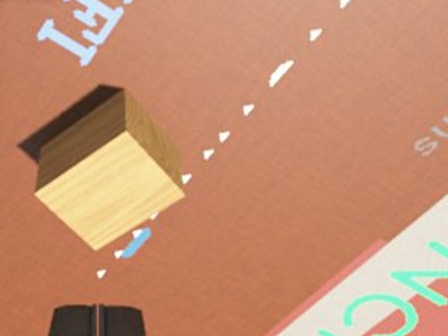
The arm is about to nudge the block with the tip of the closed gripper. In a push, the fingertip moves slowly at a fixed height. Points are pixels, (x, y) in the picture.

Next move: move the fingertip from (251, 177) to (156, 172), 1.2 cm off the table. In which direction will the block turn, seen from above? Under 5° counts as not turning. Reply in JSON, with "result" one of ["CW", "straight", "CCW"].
{"result": "straight"}
